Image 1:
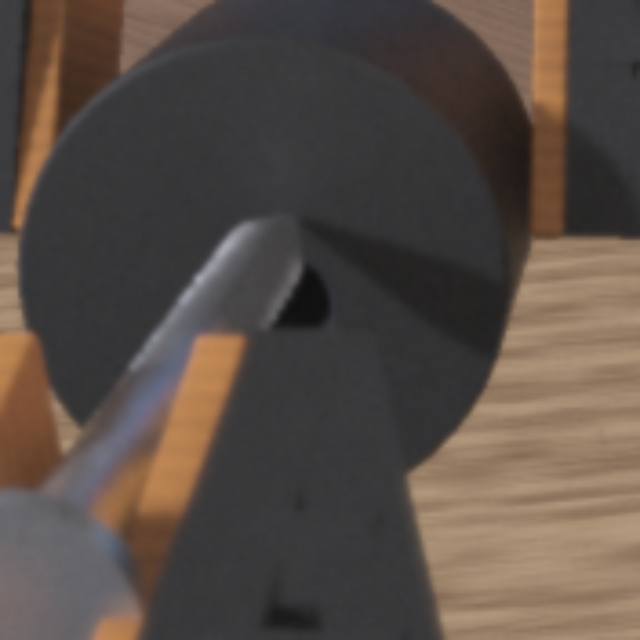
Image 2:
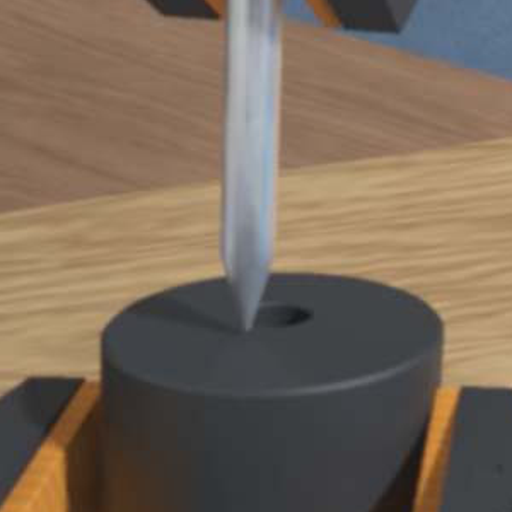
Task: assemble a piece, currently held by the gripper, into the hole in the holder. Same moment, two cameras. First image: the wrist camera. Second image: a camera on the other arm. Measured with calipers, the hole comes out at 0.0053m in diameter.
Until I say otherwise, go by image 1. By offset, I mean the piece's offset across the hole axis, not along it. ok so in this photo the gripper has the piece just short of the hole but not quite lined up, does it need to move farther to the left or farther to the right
farther to the left
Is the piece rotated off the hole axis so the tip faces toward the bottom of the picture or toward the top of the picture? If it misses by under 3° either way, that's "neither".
neither
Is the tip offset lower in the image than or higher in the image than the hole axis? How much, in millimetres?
Higher, 4.8 mm
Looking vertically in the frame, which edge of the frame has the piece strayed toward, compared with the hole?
The top edge
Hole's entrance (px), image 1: (278, 308)
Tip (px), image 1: (289, 219)
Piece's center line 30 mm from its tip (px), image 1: (91, 511)
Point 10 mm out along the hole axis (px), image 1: (226, 392)
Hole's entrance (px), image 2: (276, 313)
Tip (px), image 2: (245, 329)
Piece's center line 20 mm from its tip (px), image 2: (252, 54)
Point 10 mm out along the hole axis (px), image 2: (280, 189)
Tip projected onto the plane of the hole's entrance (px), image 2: (245, 335)
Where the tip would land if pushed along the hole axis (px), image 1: (292, 215)
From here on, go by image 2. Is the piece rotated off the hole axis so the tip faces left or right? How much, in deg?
0°
